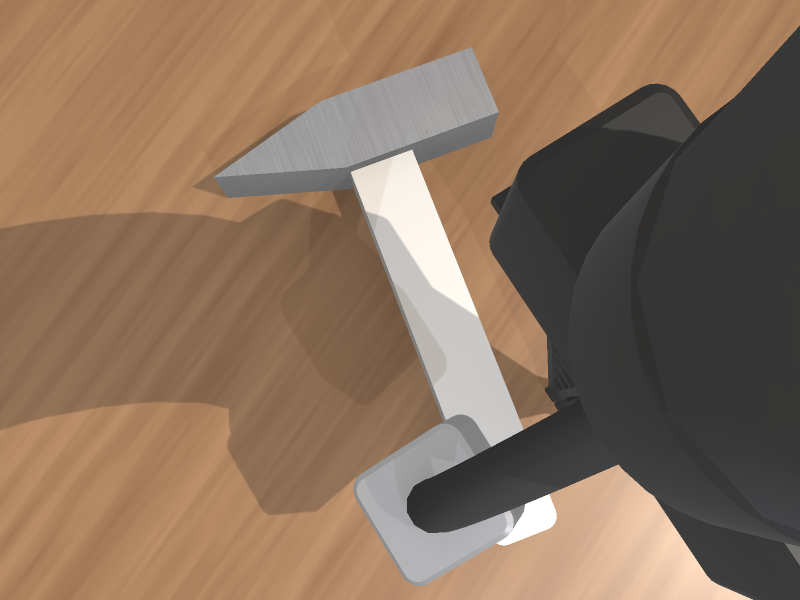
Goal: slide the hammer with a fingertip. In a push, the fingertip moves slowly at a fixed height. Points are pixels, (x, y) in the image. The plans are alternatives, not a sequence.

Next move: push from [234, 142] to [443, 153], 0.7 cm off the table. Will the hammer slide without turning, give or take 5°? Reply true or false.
false

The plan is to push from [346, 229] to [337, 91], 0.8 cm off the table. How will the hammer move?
It slides, and turns clockwise by about 35° (seen from above).

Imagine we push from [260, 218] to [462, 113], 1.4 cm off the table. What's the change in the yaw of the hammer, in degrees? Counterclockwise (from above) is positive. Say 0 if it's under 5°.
25

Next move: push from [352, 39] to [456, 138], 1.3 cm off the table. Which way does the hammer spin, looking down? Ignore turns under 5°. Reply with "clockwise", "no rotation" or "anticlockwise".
clockwise

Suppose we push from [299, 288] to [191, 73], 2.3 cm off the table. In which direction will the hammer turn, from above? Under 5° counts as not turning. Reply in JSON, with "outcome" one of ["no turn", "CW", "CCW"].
{"outcome": "CW"}

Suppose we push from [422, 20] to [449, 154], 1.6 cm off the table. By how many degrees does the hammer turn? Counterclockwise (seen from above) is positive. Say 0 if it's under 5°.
-39

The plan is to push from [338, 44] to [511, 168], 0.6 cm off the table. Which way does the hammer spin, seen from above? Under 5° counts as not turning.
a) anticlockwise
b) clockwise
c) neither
b

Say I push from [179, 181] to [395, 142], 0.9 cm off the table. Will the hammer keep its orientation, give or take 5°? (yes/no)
no

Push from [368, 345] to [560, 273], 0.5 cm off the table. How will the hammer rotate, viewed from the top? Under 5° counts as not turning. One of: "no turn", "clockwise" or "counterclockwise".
counterclockwise

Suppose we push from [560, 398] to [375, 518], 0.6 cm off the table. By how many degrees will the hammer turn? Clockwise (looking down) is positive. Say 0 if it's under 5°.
28
